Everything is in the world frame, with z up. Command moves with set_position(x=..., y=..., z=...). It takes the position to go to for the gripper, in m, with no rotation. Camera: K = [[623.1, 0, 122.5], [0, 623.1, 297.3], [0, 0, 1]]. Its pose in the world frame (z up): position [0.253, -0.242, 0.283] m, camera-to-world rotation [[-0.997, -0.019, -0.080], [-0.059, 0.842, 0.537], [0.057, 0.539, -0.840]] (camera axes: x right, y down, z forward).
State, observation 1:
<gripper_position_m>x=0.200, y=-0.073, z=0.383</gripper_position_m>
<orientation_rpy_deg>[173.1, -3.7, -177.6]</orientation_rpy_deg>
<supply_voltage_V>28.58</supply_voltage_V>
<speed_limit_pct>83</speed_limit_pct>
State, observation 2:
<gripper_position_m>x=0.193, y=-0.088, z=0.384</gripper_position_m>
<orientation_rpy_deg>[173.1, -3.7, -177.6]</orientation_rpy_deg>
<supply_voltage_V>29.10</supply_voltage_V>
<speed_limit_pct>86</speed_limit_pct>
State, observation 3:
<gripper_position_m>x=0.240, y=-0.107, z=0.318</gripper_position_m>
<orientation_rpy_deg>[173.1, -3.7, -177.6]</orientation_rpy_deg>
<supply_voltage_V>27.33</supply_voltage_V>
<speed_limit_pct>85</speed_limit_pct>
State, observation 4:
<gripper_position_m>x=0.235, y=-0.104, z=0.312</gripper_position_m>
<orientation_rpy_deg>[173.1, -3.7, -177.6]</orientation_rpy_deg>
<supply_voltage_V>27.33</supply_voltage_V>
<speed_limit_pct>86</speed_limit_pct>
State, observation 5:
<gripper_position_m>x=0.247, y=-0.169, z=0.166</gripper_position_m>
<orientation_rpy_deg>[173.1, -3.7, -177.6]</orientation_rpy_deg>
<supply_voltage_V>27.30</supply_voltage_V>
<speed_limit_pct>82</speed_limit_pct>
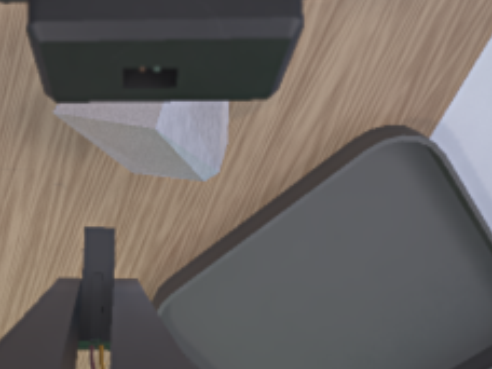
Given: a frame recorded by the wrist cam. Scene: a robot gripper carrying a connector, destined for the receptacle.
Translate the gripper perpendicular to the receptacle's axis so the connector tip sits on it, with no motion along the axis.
set_position(x=0.243, y=-0.212, z=0.210)
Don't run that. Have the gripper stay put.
set_position(x=0.247, y=-0.169, z=0.166)
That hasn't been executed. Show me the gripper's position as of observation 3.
x=0.240, y=-0.107, z=0.318
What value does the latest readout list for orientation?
[173.1, -3.7, -177.6]
